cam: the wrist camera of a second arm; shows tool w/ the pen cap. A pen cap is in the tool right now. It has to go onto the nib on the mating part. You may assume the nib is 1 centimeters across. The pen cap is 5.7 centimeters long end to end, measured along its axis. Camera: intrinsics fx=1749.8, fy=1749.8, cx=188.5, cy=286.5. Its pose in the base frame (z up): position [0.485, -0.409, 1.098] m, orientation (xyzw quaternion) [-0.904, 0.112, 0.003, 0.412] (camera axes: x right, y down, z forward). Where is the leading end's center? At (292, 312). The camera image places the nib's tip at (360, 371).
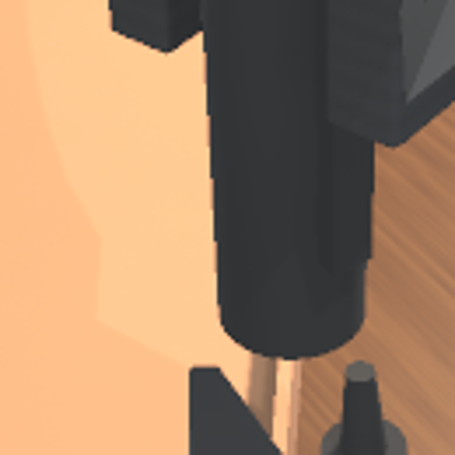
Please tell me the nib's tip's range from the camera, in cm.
17.6 cm
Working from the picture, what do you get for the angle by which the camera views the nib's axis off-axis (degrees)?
45.4°
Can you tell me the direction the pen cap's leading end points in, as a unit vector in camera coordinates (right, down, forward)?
[0.05, 0.76, 0.65]
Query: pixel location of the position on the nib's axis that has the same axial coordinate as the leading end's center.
(358, 331)
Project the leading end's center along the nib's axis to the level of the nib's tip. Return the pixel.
(295, 351)
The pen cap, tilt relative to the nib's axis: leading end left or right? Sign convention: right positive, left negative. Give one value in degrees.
-2.6
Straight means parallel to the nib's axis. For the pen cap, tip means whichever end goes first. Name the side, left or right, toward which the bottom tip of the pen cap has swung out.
left
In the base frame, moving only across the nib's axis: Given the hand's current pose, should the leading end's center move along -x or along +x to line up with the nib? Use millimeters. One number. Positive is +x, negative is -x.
5
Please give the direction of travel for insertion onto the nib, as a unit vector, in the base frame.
[0.00, 0.00, -1.00]
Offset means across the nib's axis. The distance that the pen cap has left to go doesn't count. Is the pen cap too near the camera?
No
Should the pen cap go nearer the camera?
Yes
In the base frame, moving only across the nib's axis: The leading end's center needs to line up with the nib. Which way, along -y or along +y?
-y
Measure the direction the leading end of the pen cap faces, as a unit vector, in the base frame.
[-0.05, -0.01, -1.00]
